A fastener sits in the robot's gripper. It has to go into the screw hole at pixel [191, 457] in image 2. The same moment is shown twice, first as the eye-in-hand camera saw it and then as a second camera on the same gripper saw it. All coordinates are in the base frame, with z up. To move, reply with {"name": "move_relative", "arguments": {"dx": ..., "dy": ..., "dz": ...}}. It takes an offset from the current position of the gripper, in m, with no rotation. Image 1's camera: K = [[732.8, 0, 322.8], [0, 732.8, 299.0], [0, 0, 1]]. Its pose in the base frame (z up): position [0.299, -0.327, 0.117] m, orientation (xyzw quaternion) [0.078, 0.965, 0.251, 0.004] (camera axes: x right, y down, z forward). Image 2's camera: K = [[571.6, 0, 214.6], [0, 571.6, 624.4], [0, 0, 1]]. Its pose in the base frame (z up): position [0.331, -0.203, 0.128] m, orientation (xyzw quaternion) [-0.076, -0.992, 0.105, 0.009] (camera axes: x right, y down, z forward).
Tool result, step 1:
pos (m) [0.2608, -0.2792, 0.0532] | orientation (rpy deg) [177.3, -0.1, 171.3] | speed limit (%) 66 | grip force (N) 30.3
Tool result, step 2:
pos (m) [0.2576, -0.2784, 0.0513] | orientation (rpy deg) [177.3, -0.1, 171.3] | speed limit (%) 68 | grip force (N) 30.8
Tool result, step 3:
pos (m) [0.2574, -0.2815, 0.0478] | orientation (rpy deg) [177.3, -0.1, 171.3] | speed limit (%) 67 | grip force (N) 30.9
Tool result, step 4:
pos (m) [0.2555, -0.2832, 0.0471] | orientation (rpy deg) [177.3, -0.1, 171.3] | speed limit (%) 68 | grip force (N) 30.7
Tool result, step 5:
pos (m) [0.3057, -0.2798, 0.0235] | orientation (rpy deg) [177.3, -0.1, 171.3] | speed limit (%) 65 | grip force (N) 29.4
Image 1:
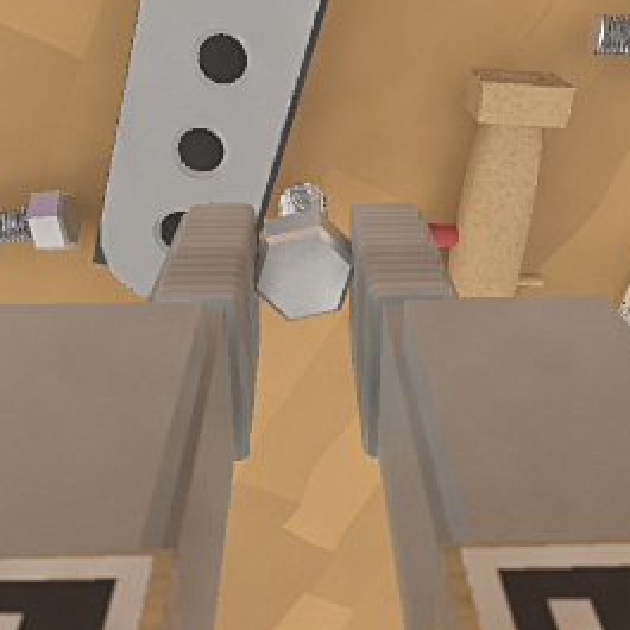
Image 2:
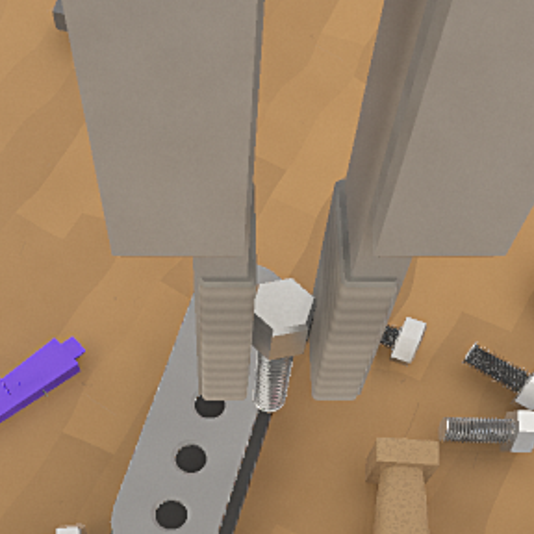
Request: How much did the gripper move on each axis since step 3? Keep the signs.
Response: [0.0483, 0.0017, -0.0243]
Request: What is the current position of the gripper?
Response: [0.3057, -0.2798, 0.0235]
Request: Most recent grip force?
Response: 29.4 N
